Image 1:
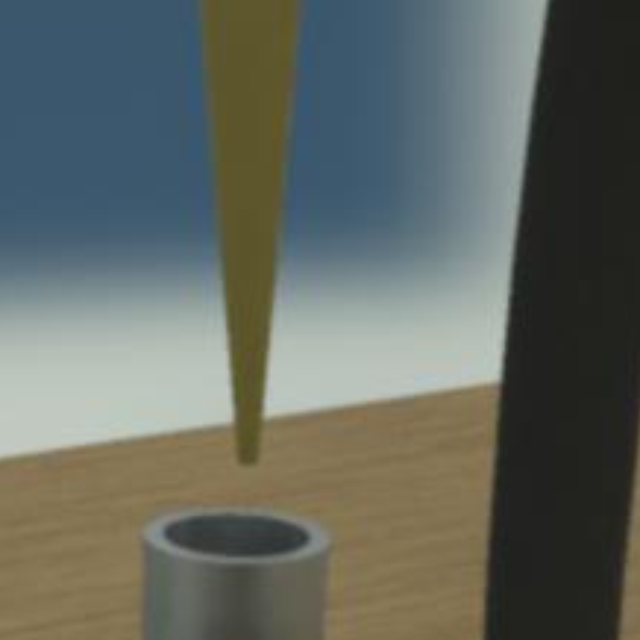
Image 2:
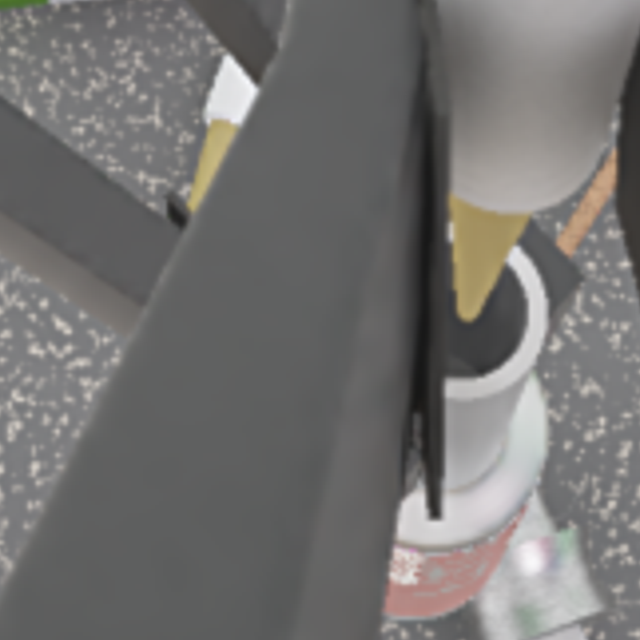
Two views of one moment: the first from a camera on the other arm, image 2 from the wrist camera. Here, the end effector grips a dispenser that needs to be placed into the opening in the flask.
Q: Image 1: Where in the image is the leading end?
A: [248, 462]

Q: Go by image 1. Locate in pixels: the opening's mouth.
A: [236, 534]

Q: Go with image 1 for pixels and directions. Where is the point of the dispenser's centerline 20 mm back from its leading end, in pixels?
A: [249, 204]

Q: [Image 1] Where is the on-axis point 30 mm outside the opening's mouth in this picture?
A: [251, 142]

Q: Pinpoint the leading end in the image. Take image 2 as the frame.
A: [467, 309]

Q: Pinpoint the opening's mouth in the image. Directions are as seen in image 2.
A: [459, 309]

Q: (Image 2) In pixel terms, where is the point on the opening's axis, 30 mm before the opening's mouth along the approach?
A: [485, 205]

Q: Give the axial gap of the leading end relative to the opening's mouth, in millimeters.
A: 5.6

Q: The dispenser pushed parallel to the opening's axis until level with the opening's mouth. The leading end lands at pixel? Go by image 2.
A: [463, 326]

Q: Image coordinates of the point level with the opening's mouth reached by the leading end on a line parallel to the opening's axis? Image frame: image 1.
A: [245, 530]

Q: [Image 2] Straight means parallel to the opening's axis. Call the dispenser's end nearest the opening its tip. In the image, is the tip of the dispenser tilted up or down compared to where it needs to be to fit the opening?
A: down

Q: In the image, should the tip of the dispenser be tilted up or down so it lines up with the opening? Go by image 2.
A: up

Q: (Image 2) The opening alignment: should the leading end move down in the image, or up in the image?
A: up

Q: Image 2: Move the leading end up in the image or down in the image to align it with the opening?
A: up

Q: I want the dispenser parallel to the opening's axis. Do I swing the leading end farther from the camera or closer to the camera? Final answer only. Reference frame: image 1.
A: closer

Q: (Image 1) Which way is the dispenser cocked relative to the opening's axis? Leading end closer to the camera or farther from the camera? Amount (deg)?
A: 2° farther
